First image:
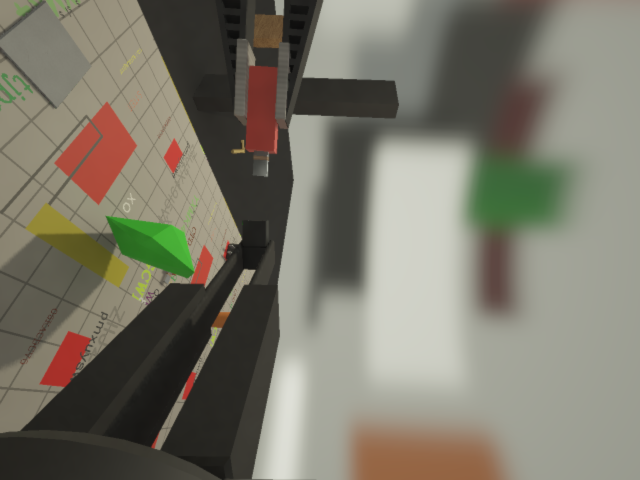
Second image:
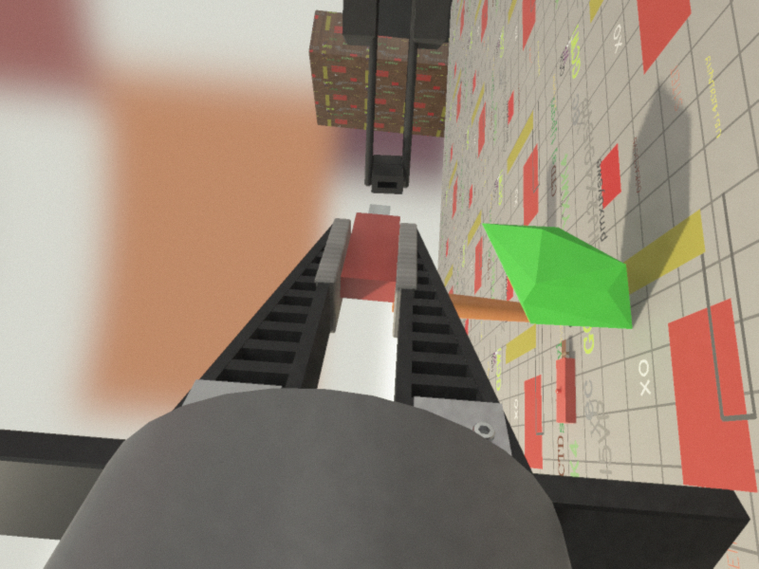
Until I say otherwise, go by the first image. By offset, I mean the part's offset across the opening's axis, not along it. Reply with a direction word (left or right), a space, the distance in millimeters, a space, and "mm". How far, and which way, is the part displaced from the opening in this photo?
right 3 mm

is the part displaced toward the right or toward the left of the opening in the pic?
toward the right

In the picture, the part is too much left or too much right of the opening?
Too much right

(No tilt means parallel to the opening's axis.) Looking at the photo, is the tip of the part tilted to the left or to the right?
To the left.

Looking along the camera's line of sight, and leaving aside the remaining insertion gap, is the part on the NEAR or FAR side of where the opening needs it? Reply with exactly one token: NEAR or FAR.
NEAR

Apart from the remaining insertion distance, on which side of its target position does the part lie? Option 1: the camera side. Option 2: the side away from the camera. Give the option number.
1
